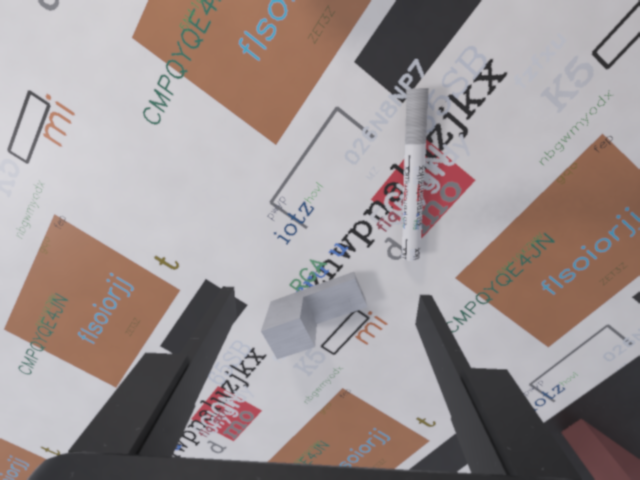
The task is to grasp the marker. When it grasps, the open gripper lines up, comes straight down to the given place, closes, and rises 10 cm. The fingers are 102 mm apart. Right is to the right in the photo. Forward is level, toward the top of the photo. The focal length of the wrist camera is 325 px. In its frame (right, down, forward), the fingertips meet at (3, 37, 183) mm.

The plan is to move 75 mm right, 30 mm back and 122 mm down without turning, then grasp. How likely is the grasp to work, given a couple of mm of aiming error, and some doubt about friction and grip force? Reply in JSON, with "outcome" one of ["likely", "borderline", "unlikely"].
{"outcome": "borderline"}

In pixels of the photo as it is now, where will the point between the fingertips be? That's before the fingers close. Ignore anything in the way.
(408, 262)

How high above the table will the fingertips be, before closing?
2 mm

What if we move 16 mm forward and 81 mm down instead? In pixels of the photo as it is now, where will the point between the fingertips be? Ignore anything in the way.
(328, 230)

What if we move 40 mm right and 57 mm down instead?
(382, 263)
